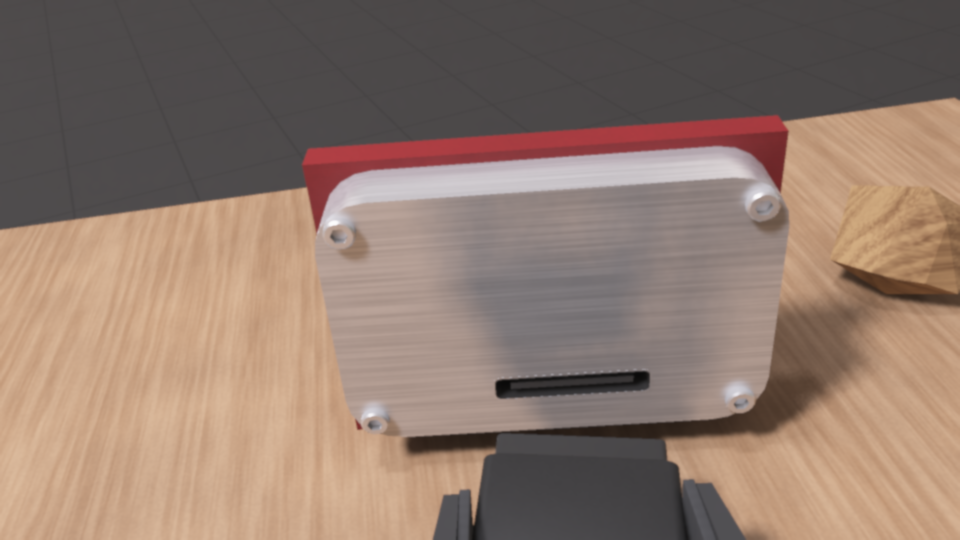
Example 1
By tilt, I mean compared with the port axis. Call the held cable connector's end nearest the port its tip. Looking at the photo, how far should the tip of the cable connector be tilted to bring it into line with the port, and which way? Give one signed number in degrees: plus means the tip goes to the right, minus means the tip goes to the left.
-7°
